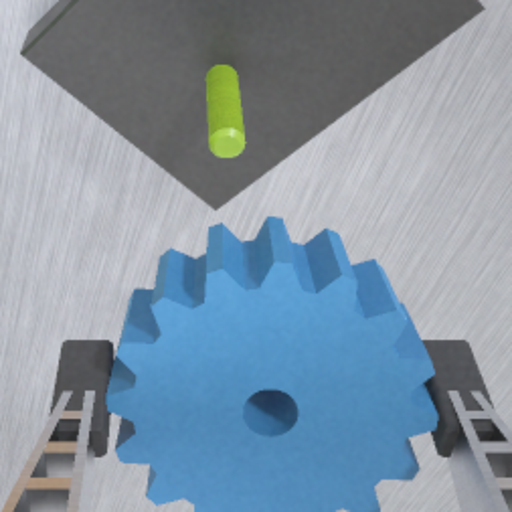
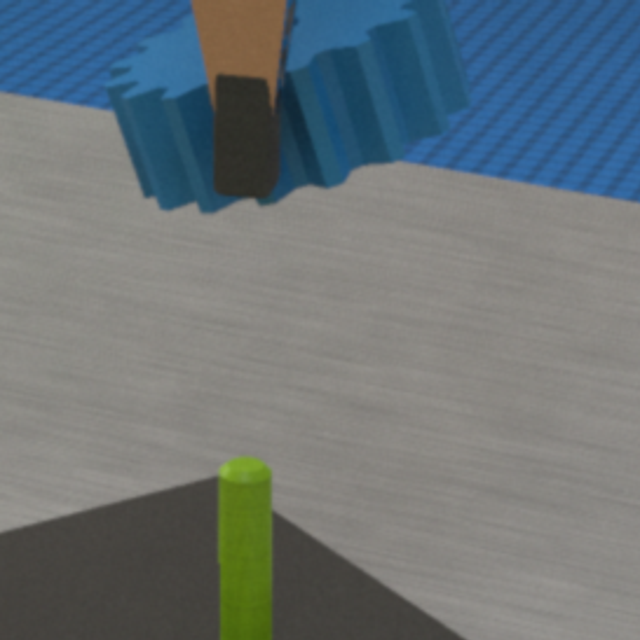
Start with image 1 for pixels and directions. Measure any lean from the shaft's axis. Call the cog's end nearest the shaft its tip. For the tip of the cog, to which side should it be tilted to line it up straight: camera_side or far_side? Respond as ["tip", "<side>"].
["tip", "camera_side"]
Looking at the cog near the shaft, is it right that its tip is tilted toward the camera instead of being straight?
No
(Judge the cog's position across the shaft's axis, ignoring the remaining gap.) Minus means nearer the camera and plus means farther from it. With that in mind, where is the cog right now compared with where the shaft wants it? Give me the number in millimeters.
+8.8 mm
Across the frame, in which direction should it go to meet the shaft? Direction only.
left
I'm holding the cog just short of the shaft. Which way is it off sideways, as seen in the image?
Right.
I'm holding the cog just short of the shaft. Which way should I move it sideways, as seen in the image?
Left.
